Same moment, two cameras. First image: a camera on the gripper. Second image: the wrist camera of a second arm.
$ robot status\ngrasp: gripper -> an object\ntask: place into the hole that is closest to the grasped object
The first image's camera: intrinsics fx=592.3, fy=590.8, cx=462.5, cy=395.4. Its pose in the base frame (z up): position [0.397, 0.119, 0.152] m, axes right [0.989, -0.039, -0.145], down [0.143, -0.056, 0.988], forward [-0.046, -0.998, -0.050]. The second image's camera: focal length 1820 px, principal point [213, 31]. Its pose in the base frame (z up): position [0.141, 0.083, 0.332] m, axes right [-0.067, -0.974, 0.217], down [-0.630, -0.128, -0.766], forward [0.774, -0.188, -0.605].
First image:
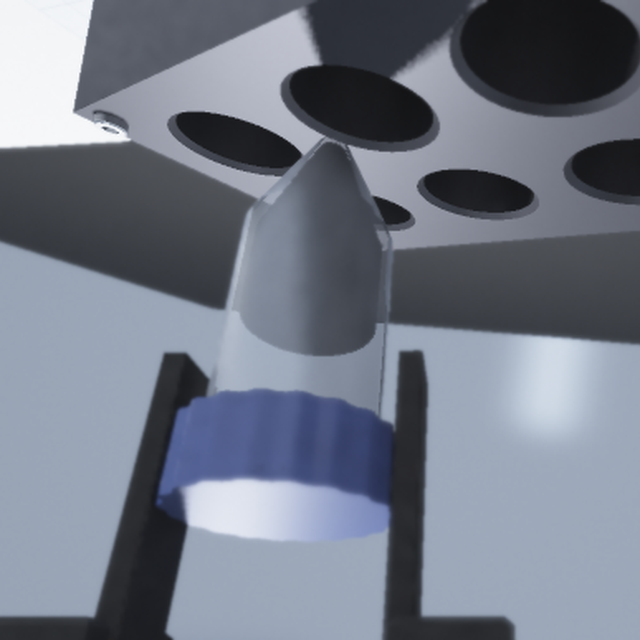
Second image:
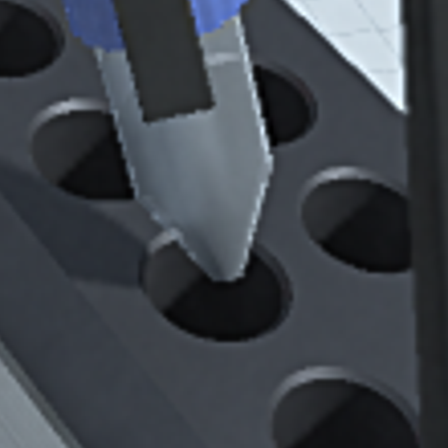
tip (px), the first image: [333, 150]
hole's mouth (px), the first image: [361, 114]
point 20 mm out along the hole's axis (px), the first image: [344, 221]
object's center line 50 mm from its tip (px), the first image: [298, 397]
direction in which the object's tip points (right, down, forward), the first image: [0.00, -0.90, 0.45]
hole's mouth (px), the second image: [215, 282]
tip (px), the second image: [226, 271]
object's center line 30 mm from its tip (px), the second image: [192, 133]
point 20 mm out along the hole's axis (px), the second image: [240, 203]
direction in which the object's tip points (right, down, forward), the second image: [0.20, 0.84, 0.51]
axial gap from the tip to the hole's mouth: 7.3 mm
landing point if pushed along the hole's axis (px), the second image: [217, 299]
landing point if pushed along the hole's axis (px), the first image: [339, 111]
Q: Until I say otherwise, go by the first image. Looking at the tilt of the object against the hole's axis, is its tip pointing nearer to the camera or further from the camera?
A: further
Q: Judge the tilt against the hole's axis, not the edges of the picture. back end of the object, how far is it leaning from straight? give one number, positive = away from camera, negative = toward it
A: -25°
